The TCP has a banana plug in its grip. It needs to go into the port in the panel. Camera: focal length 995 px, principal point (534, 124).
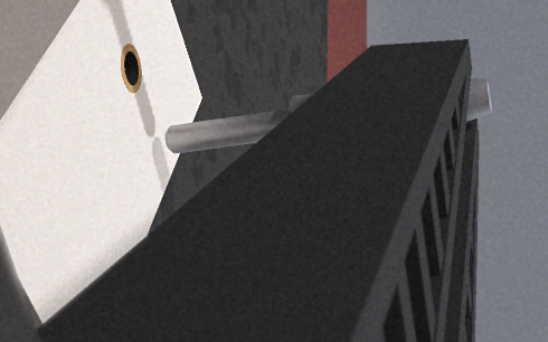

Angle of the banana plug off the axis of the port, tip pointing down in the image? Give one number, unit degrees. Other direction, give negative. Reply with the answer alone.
4
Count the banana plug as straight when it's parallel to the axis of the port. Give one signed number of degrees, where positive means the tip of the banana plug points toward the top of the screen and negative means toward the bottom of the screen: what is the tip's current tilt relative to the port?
-4
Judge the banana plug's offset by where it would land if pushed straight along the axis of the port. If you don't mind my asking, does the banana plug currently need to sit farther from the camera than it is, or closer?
closer
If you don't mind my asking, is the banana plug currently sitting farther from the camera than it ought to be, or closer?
farther
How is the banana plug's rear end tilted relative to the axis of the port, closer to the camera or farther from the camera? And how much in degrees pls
farther, 1°
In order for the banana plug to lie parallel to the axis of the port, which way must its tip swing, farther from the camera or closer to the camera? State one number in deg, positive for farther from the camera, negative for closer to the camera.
1
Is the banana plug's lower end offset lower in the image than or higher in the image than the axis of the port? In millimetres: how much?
lower, 10.1 mm
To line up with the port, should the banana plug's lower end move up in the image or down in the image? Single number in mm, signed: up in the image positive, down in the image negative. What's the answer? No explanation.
10.1
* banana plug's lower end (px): (168, 140)
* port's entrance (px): (131, 68)
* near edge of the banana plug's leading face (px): (165, 140)
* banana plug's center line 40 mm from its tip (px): (454, 100)
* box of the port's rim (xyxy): [123, 51, 138, 85]
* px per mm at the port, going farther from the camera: 3.1
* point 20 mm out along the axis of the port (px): (281, 57)
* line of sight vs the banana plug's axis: 70°
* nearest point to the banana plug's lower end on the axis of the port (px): (145, 67)
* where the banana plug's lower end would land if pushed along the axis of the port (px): (155, 141)
